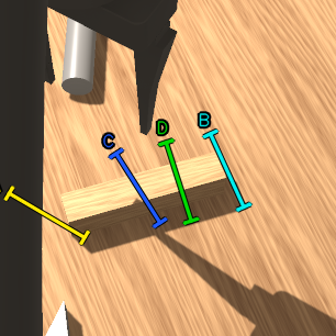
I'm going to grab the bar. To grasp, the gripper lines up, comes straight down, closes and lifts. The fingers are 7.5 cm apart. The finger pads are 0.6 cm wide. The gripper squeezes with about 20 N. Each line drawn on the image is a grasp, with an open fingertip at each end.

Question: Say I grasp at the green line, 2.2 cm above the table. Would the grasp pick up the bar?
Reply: Yes.
